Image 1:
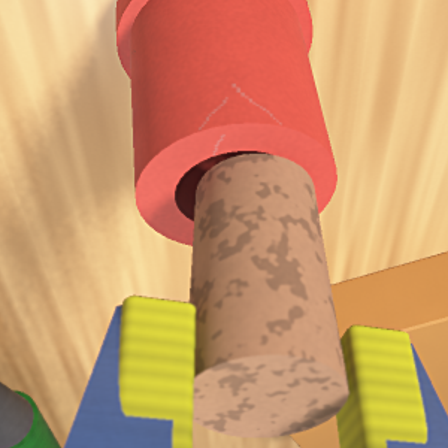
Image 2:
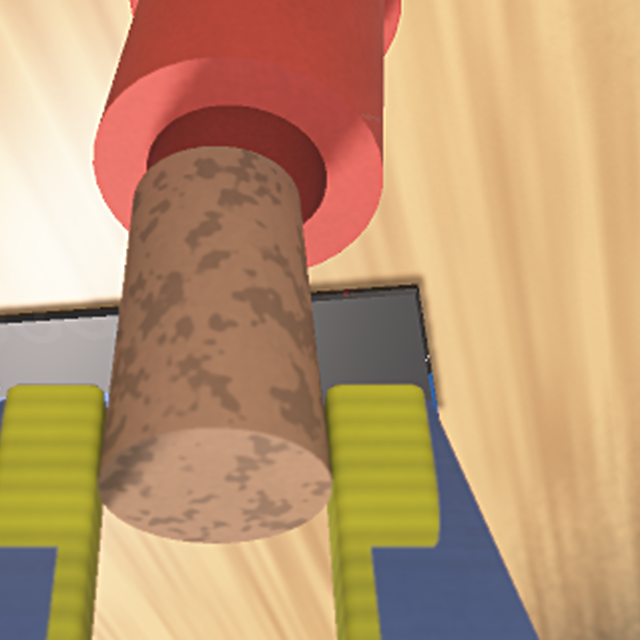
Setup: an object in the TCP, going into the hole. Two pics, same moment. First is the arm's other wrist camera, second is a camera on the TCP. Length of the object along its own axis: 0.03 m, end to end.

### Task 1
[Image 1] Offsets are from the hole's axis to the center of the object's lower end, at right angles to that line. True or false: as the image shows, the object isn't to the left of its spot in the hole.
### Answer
True

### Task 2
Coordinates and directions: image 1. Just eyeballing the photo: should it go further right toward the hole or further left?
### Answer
It should go further left.

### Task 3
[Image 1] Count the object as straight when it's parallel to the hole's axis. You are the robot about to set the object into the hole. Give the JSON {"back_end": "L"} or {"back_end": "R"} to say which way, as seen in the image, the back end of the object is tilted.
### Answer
{"back_end": "L"}

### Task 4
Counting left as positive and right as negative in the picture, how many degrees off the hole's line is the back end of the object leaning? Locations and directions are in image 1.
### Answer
4.7°

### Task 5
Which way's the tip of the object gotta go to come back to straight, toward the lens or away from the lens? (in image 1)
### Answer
Toward

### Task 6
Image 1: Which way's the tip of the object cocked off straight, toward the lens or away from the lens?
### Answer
Away

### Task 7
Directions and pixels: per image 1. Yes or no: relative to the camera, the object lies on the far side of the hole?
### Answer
No

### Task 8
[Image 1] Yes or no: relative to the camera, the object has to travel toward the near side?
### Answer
No

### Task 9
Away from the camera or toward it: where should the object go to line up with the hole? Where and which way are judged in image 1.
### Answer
Away from it
